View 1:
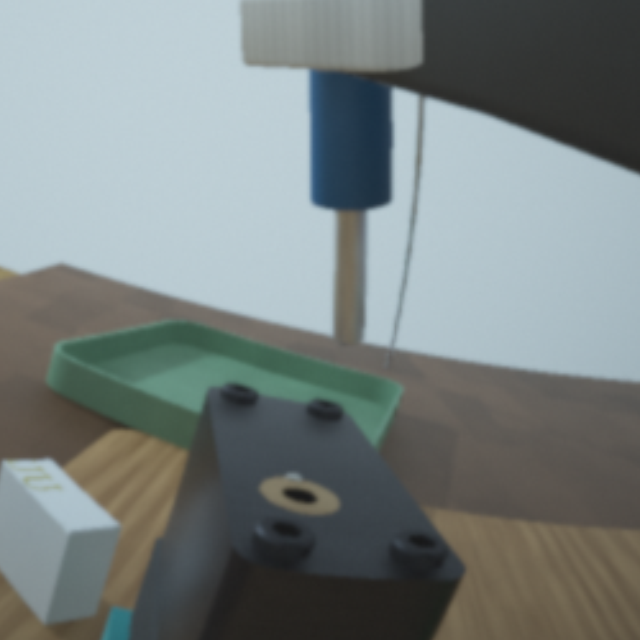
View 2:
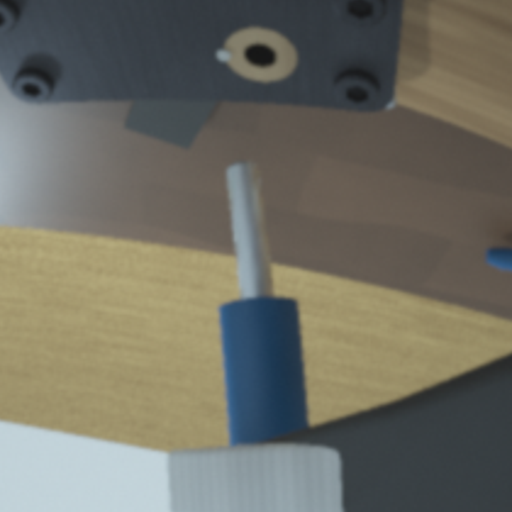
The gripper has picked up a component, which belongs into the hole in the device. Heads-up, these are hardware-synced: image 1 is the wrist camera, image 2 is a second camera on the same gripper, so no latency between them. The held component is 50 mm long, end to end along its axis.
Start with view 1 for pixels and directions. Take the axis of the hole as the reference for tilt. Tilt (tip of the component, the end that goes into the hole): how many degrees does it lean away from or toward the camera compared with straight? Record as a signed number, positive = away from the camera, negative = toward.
17°

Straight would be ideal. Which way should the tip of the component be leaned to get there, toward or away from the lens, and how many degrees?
Toward the lens, 17°

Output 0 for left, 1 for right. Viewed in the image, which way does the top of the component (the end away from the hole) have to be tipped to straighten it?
1

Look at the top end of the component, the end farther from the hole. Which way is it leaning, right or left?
Left
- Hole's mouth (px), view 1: (300, 495)
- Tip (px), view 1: (348, 340)
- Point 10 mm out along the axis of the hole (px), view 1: (322, 427)
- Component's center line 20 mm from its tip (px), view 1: (351, 182)
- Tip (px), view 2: (241, 165)
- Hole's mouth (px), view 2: (260, 55)
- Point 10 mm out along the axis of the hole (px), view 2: (252, 101)
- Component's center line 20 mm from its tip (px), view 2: (259, 322)
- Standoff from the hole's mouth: 22 mm
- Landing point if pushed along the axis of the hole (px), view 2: (260, 55)
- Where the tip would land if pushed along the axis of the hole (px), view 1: (299, 495)
